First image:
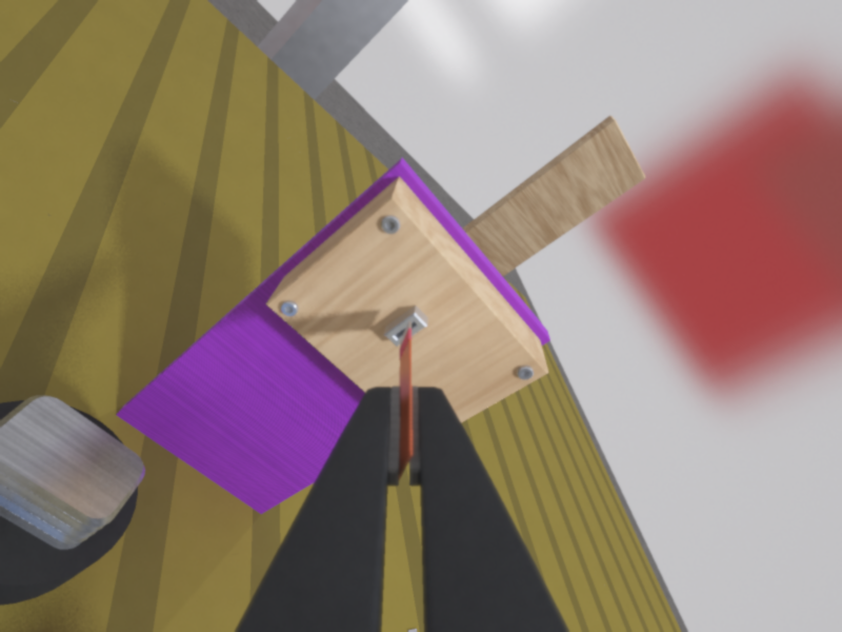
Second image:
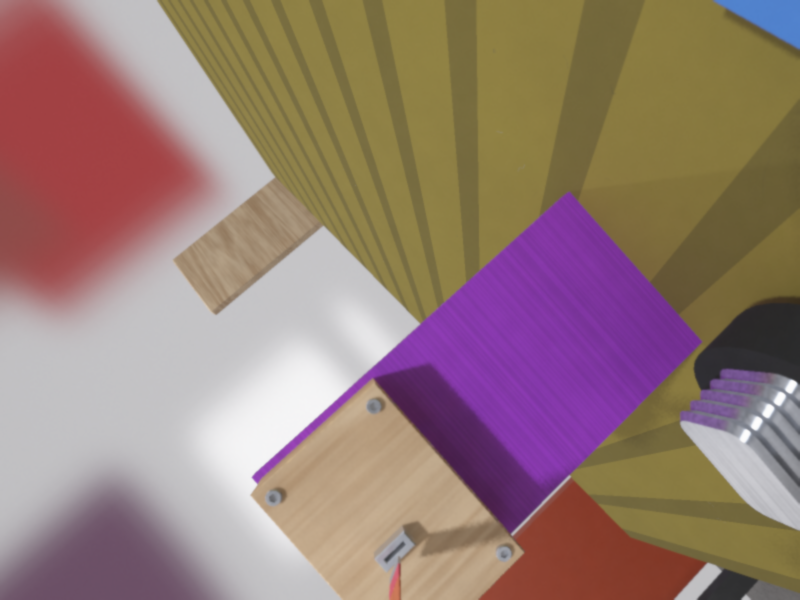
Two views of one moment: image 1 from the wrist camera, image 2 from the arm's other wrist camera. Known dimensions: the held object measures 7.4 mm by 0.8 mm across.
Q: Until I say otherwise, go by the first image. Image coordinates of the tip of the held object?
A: [405, 331]
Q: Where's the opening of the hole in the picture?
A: [405, 331]
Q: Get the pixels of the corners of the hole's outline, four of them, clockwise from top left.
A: [393, 336], [413, 322], [416, 325], [397, 339]
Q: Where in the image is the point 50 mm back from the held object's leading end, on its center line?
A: [404, 454]
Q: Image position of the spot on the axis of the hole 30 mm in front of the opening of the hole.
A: [394, 396]
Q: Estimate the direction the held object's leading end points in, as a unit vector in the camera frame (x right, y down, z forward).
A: [-0.02, -0.47, 0.88]
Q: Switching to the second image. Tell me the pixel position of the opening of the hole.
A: [395, 552]
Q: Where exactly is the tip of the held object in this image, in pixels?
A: [395, 567]
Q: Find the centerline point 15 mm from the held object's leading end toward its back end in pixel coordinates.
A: [395, 597]
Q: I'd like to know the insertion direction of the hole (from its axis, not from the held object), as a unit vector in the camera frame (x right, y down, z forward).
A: [-0.09, 0.08, 0.99]
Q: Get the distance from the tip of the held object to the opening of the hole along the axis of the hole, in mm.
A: 4.4 mm
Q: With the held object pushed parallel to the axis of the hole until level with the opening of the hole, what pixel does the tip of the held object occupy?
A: [393, 561]
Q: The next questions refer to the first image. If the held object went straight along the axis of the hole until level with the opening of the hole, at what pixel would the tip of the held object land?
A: [406, 323]
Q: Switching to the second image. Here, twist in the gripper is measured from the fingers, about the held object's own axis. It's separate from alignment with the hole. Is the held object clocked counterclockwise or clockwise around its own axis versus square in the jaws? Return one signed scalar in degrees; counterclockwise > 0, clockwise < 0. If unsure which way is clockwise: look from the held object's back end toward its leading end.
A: -21.2
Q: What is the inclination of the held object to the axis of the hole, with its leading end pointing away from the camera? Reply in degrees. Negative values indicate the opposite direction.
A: -2.5
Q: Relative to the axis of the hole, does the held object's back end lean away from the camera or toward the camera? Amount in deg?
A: away, 2.5°
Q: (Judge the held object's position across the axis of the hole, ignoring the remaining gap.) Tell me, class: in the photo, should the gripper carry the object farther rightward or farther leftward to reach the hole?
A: It should carry it farther rightward.
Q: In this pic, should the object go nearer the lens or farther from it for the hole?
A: Nearer
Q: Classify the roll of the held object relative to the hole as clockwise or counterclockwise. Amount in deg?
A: counterclockwise, 27.6°
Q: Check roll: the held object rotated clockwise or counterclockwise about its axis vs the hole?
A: counterclockwise
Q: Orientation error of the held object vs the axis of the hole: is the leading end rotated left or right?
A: right
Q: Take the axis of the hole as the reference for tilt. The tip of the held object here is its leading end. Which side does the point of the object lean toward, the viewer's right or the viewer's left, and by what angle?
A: The viewer's right, 5.3°
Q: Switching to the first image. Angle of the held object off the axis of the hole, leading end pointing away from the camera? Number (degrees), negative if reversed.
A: 4.1
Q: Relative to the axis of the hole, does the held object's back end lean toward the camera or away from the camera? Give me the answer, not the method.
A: toward
